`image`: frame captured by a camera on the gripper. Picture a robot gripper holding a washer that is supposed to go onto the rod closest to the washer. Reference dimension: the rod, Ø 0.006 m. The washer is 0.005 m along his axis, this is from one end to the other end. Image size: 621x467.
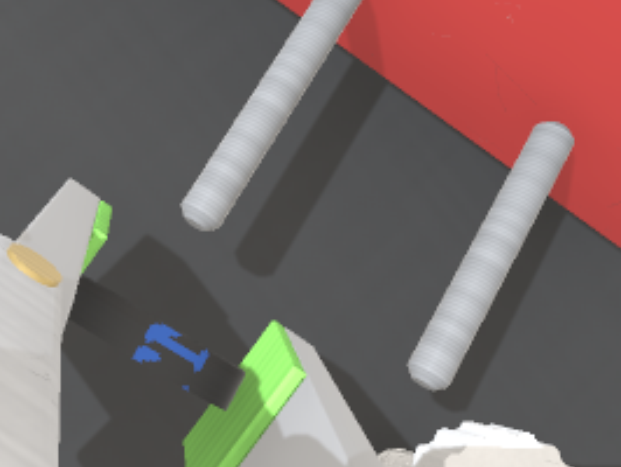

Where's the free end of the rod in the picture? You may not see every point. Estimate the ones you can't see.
(194,224)

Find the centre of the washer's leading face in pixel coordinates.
(157,320)

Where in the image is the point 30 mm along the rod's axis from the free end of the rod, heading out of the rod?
(69,420)

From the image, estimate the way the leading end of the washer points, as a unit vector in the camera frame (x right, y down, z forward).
[0.50, -0.84, 0.20]

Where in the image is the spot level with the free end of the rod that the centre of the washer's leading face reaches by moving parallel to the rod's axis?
(211,233)

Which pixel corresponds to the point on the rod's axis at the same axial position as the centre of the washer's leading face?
(140,309)

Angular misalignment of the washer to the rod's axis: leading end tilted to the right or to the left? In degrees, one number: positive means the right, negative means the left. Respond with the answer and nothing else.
-3

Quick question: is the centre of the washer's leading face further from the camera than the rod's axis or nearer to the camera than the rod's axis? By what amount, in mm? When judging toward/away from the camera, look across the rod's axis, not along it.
Nearer, 0.8 mm

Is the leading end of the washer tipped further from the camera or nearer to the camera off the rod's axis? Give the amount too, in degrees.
Nearer, 4°

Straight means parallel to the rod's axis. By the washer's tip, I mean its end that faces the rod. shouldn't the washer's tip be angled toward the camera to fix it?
no

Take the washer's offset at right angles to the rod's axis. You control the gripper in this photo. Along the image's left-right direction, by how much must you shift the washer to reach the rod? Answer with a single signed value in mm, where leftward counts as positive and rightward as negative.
+2.6 mm

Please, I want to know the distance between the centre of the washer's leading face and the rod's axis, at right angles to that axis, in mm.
2.7 mm
